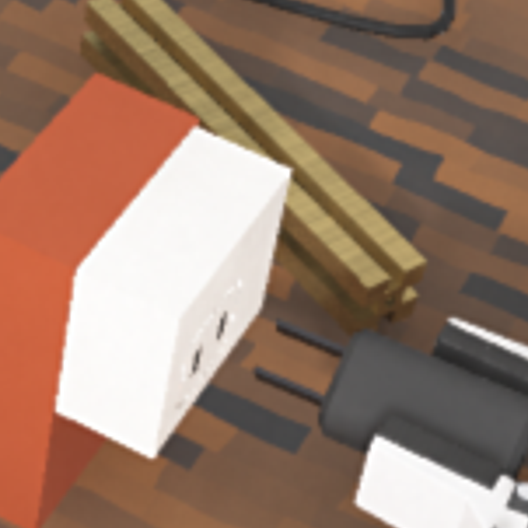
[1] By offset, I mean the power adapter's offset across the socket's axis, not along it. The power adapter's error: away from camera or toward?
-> Away from the camera.
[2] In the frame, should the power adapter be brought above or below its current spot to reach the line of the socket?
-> Below
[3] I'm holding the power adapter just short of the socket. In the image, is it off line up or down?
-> up
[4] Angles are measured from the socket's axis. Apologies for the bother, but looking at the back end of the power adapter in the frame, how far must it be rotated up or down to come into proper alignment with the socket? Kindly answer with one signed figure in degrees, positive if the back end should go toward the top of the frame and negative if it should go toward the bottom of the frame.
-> -2°
